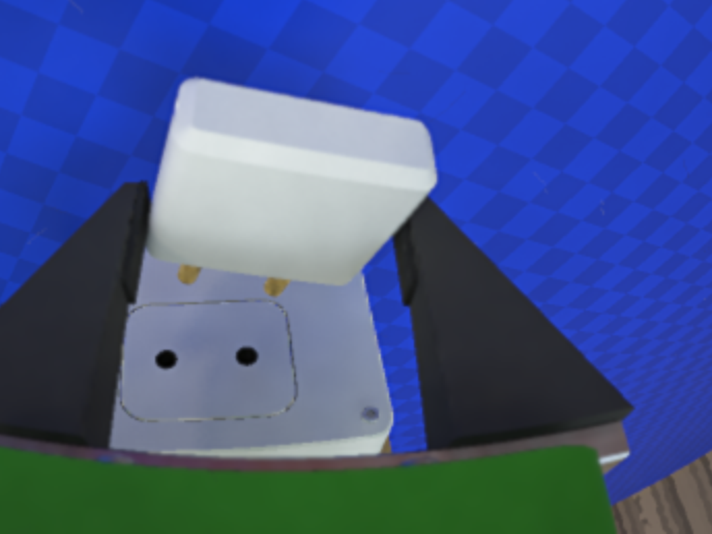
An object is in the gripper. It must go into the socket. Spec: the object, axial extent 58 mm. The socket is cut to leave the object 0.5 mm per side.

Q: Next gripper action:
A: Tilt the object's back end 13° left and 12° away from the camera, pivoting on its tip. Twist it 5° counterclockwise, as seen from its back end. Move the object 7.3 mm left and 6.7 mm towards the camera. Then push it straight in.

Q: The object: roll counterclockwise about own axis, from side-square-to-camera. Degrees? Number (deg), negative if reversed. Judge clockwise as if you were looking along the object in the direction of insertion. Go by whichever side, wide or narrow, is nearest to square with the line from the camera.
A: 23
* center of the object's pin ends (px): (230, 282)
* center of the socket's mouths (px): (206, 358)
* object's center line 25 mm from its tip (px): (259, 231)
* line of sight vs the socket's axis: 27°
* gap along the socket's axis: 21.8 mm
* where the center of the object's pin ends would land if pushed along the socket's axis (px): (234, 331)
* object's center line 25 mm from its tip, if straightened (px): (224, 209)
